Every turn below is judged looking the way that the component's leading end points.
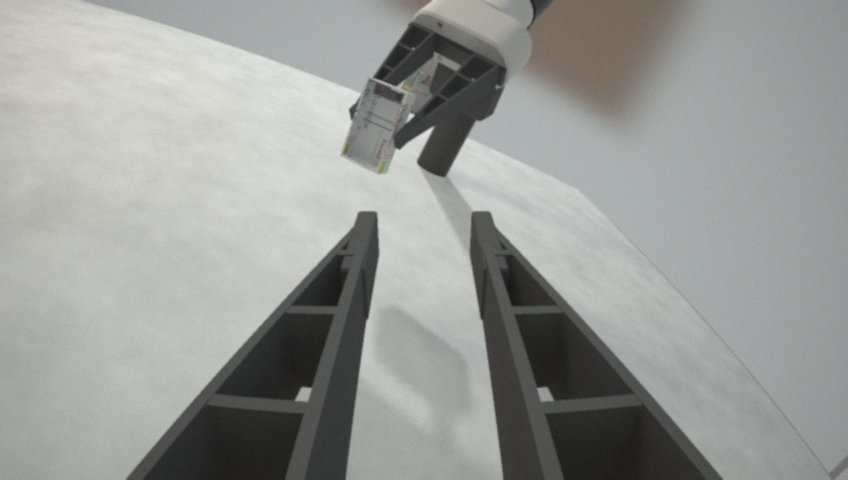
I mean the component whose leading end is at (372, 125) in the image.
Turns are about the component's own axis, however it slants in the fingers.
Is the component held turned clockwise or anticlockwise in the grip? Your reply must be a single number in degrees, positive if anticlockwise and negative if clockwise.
-7
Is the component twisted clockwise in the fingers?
yes
